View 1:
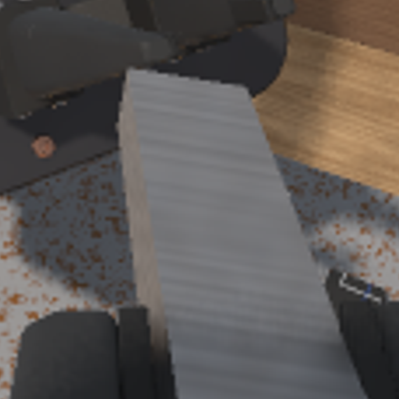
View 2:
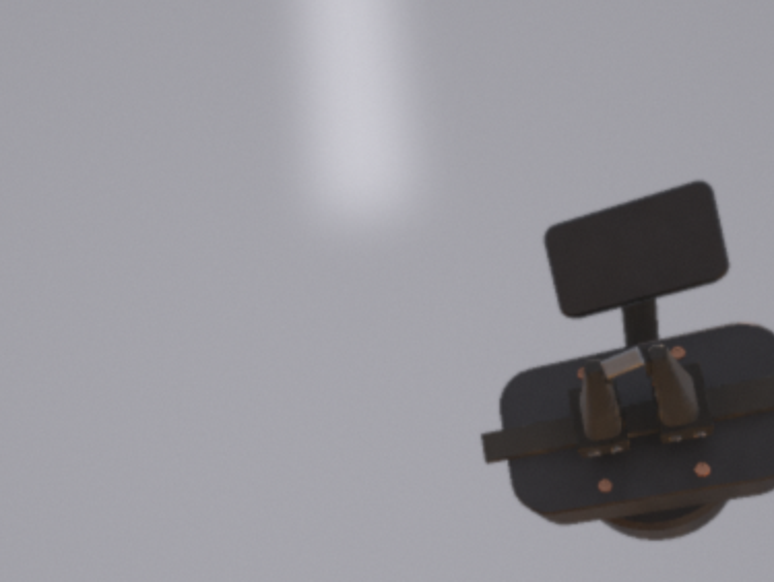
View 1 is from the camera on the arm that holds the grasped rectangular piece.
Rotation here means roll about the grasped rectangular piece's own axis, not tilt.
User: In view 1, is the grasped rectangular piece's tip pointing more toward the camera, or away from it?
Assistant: away
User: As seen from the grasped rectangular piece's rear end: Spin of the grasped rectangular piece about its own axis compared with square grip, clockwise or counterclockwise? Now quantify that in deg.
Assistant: 11° clockwise
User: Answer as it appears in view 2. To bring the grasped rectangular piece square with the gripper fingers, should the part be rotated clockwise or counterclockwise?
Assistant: clockwise
